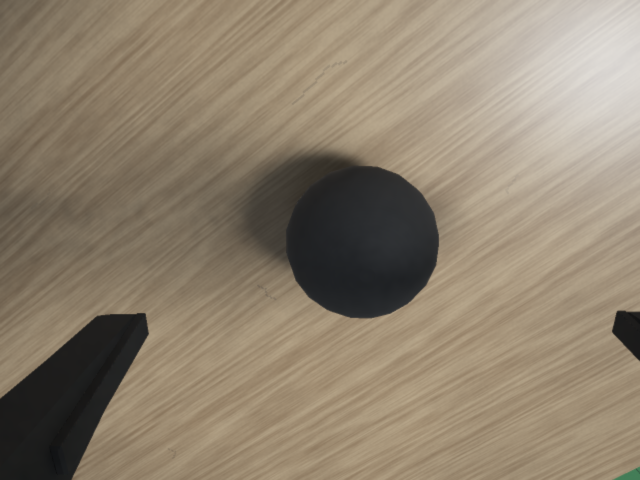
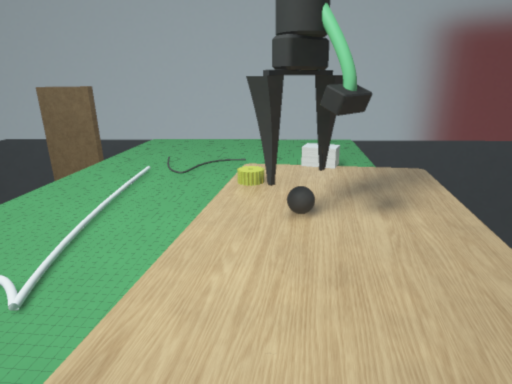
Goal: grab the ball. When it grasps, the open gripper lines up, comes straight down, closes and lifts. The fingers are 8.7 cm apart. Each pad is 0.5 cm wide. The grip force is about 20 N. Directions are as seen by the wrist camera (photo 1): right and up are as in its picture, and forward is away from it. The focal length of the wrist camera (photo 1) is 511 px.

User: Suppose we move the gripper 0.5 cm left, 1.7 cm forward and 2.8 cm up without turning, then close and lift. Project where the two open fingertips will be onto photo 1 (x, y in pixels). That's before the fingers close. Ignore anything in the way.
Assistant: [152, 182] and [547, 179]

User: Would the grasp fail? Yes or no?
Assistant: Yes
